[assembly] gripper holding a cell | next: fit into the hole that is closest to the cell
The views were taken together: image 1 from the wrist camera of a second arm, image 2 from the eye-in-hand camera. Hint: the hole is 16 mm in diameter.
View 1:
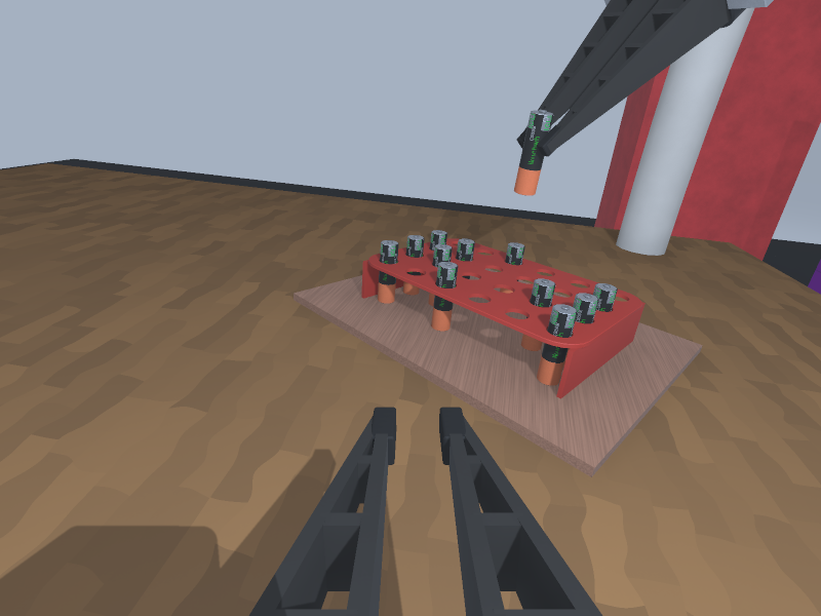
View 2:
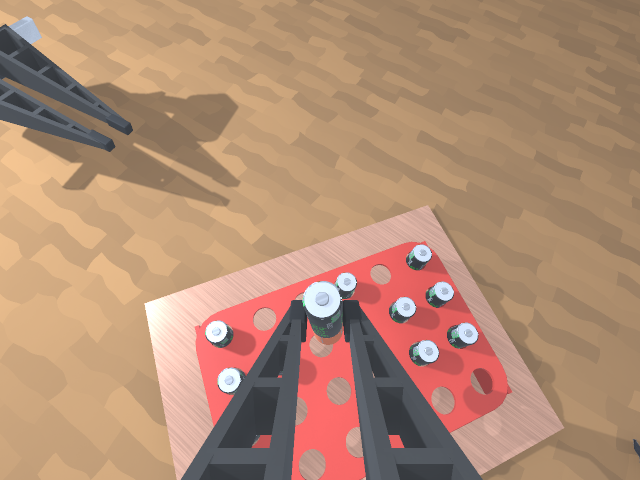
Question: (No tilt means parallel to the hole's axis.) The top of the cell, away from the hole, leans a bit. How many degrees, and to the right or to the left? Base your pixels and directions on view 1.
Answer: 2° to the right
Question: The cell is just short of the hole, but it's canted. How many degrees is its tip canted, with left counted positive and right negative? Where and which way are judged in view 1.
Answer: +2°
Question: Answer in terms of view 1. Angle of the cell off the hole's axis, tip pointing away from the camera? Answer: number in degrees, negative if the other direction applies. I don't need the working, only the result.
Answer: 7
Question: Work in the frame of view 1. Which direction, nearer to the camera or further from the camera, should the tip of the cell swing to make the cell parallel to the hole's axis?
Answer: Nearer
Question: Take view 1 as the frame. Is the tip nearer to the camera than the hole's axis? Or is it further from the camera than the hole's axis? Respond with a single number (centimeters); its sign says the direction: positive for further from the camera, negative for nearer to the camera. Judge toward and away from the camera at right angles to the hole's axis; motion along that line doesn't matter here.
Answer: 0.05
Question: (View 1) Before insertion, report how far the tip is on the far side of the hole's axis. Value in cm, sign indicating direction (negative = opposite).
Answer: 0.05
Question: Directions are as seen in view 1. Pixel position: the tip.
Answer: (524,192)
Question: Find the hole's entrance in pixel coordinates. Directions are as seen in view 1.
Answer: (503,288)
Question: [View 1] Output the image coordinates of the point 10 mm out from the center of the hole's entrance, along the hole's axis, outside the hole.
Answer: (506,275)
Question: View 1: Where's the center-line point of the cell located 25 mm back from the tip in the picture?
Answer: (533,154)
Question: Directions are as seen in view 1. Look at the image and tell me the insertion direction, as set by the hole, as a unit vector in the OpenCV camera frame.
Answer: [-0.08, 0.91, 0.42]
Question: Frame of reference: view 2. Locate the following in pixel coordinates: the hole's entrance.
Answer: (321,344)
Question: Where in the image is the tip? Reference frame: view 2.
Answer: (328,329)
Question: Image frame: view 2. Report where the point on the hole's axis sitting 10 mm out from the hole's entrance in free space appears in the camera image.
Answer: (322,342)
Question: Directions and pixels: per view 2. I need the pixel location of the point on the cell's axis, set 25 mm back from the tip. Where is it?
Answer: (325,316)
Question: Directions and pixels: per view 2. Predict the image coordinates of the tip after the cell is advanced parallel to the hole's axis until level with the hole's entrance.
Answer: (320,347)
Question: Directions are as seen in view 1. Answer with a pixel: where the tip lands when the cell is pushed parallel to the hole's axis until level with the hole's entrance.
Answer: (506,288)
